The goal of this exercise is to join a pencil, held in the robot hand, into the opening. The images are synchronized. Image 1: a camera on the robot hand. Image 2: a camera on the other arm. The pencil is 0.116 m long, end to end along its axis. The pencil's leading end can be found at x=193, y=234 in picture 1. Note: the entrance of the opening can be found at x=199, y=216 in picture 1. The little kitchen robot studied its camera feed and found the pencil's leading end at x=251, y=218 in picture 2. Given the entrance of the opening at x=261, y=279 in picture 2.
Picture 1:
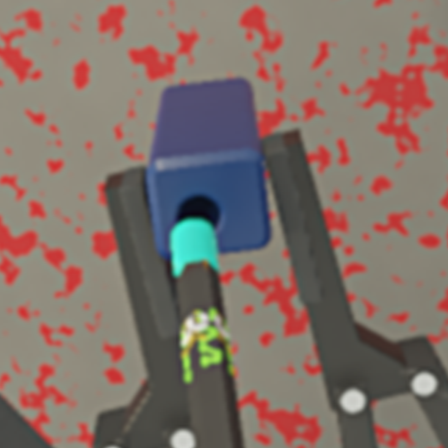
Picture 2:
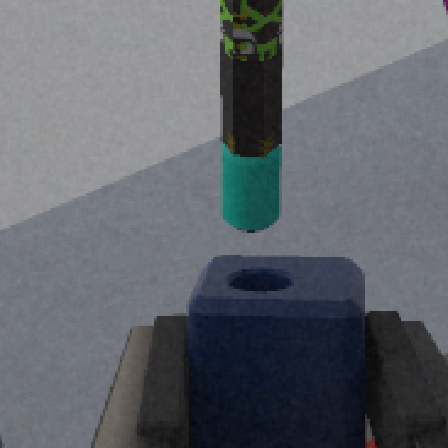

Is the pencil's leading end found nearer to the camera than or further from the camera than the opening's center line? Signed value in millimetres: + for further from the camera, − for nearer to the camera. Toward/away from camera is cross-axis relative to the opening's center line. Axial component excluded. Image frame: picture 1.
0.8

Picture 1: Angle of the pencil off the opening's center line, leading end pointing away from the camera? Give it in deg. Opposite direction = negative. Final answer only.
-19

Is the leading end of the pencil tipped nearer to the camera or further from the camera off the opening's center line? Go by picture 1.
nearer

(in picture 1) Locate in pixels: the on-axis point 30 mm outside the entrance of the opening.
x=197, y=271

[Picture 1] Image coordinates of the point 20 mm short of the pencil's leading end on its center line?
x=201, y=305

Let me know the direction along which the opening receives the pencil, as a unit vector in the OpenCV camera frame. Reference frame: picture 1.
[-0.04, -0.27, 0.96]

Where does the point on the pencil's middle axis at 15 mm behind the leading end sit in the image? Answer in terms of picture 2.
x=251, y=119

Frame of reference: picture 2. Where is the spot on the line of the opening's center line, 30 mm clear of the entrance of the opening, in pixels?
x=258, y=53

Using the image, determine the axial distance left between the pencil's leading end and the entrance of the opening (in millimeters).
8.2

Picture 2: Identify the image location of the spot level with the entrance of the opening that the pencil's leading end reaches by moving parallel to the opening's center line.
x=251, y=280

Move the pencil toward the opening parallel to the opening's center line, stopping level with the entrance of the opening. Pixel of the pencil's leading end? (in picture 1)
x=193, y=220
